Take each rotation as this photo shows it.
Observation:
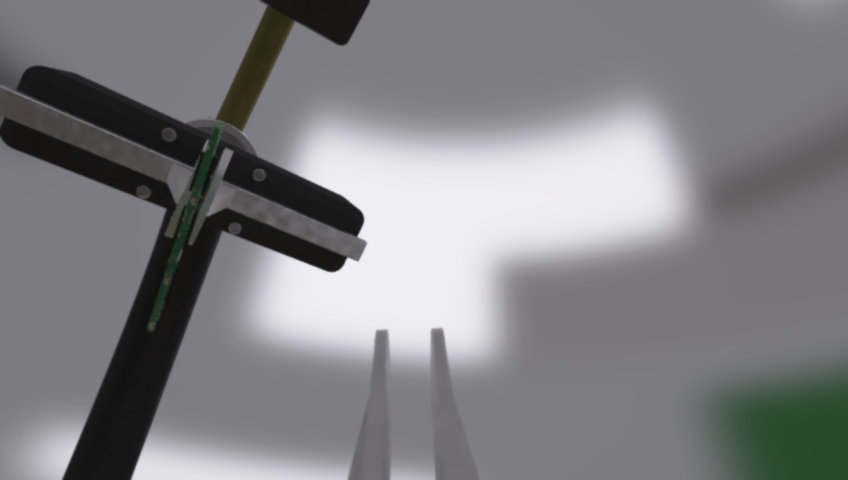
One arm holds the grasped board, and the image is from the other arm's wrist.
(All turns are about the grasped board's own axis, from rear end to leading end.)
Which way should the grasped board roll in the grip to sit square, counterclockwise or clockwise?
clockwise
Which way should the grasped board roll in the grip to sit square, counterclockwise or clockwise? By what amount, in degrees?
clockwise, 5°
